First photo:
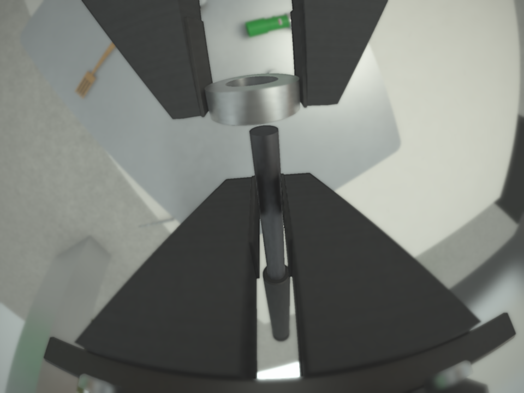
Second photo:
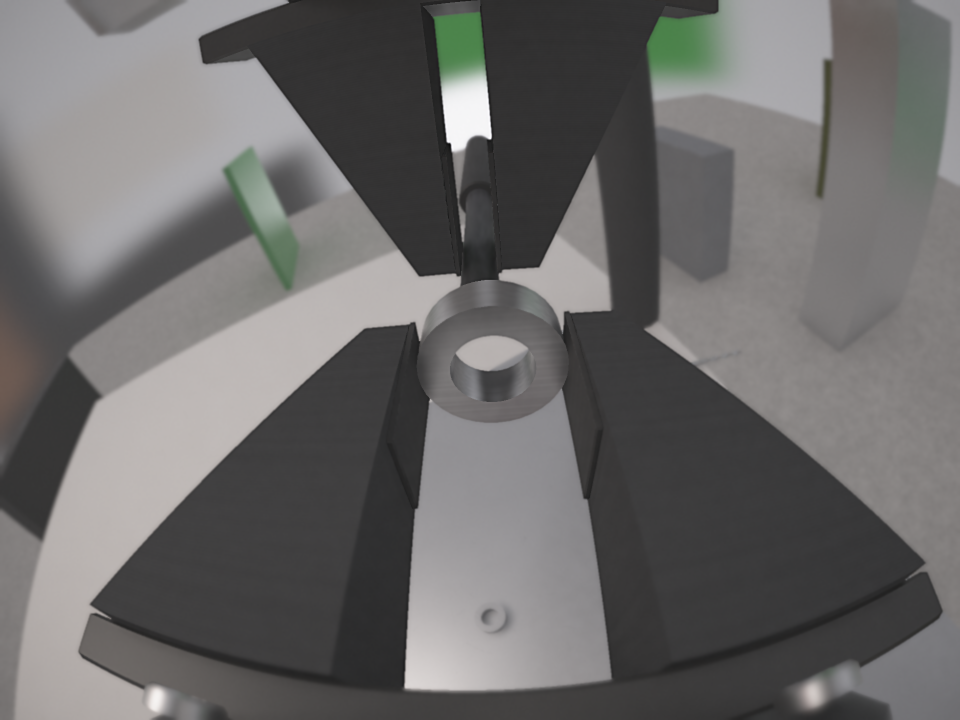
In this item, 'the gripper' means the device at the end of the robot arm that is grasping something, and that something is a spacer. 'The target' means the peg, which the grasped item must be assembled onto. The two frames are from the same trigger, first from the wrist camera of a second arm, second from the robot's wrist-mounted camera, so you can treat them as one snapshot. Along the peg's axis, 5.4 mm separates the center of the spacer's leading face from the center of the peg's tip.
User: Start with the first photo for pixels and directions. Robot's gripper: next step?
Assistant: It's lined up and straight, so slide it straight on.
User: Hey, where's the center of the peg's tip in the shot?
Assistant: (263, 130)
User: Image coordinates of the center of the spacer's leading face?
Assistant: (254, 109)
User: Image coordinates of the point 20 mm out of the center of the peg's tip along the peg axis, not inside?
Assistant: (256, 51)
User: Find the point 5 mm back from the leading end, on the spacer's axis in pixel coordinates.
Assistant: (252, 90)
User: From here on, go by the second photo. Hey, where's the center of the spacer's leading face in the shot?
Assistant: (491, 340)
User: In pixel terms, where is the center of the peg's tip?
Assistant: (480, 318)
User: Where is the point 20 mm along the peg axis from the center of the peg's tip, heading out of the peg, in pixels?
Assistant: (481, 402)
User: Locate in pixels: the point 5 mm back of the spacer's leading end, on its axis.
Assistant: (492, 360)
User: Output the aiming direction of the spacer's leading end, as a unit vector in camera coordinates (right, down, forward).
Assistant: [-0.01, -0.63, 0.78]
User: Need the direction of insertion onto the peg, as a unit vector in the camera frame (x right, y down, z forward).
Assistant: [0.00, -0.64, 0.77]
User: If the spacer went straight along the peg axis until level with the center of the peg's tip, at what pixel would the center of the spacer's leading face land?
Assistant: (490, 321)
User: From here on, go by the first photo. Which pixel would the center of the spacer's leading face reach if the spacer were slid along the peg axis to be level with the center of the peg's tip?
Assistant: (257, 129)
